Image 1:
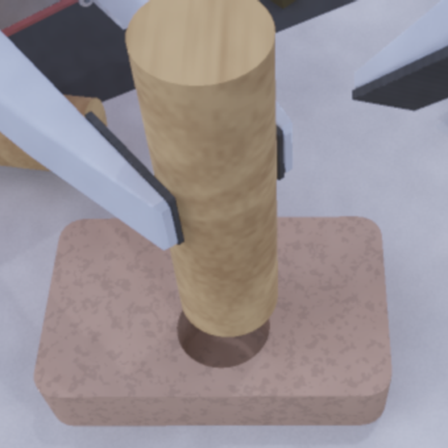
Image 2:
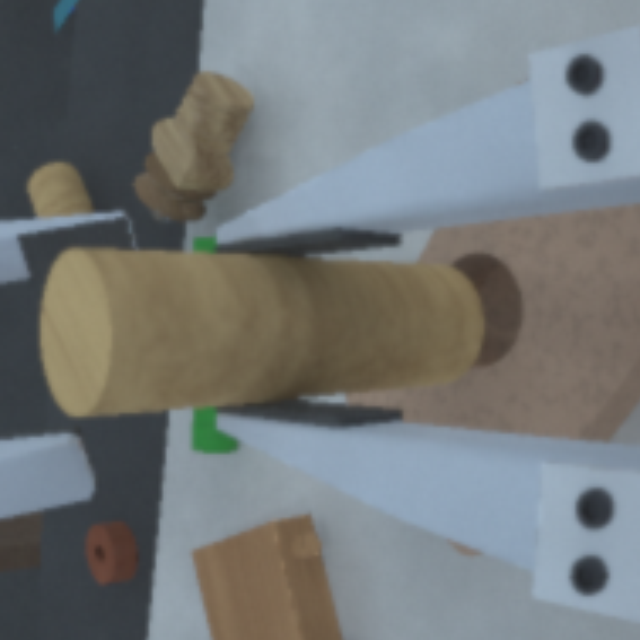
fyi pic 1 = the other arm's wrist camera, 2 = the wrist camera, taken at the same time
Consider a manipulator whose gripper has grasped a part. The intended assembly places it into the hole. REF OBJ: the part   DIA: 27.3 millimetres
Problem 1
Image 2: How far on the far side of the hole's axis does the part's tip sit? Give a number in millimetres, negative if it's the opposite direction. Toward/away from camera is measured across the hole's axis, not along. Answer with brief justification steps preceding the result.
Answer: Image 2: leading end at [436, 324], hole at [475, 310]
Image 1: leading end at [229, 294], hole at [223, 326]
Let g be the gap along the axis, d the offset away from image 2's camera, and s the offset downward in image 2
s ≈ 3.3 mm
In image 2 it looks 9.1 mm out along the axis: 0.59 g + 0.81 d - 0.01 s = 9.1
In image 1 it looks 8.6 mm out along the axis: 0.51 g - 0.76 d + 0.4 s = 8.6
Solving: g = 14.9 mm, d = 0.4 mm
So: 0.4

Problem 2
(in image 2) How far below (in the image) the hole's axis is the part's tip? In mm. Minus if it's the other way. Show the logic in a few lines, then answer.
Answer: Leading end at [436, 324], hole at [475, 310]
Gap along the axis ≈ 14.9 mm
Pushed straight in, it lands at [474, 324]
Its miss has a component of 13.8 px down in the image
Scale that way ≈ 4.19 px/mm
Offset = 13.8 / 4.19 = 3.3 mm
So: 3.3

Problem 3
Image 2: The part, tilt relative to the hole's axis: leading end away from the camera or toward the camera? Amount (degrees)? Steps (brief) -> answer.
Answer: If it were straight, the part would be seen about 39° from end-on
It's seen about 40° from end-on
Its tail end leans 40 - 39 = 1° away from the camera, so its leading end points toward the camera
So: toward, 1°
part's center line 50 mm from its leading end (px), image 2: [265, 328]
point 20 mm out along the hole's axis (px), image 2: [423, 309]
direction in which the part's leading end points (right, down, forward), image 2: [0.87, 0.00, 0.49]
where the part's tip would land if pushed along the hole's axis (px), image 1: [233, 321]

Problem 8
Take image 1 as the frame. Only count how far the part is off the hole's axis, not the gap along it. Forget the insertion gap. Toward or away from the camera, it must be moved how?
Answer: Toward the camera

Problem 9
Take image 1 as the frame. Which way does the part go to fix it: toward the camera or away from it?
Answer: Toward the camera, 1.2 mm.
